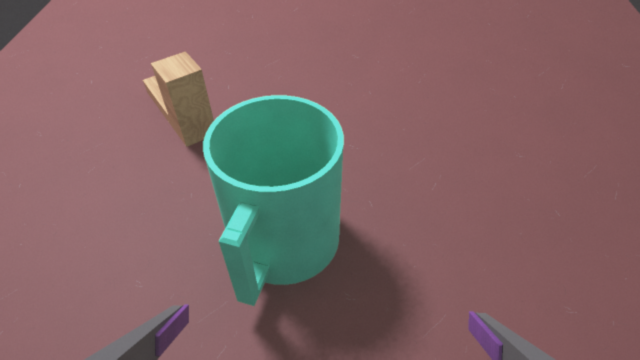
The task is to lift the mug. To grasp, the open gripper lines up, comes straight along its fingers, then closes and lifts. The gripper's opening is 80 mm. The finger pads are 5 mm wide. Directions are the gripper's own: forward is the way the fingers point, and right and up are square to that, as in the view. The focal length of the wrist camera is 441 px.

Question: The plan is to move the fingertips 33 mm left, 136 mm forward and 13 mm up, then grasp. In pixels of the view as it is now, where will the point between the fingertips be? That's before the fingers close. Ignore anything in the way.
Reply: [274, 210]

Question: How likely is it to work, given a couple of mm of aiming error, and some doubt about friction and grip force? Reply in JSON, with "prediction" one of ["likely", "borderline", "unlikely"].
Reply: {"prediction": "likely"}

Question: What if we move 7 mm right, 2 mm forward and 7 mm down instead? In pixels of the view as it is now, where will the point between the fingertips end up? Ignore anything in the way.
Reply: [352, 338]

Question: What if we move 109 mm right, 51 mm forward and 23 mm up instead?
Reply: [607, 217]
